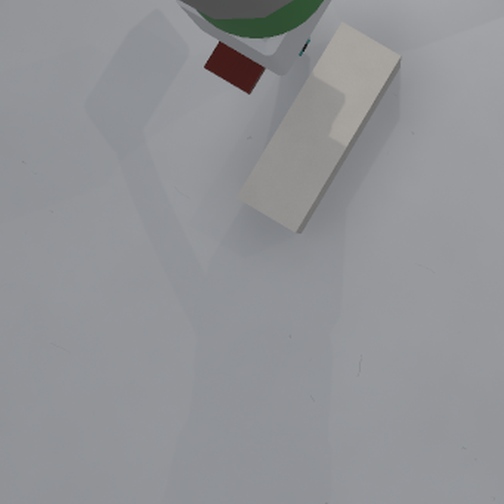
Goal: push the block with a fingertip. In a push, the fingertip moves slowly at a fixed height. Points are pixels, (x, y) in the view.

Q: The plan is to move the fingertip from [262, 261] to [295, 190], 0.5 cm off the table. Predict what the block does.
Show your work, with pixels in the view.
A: In the view, it goes mostly up.
The center of mass is at [321, 130].
The push's line passes through the center of mass.
Pushing up, through the center of mass, slides it with almost no turn.
Answer: It slides along with almost no turn.
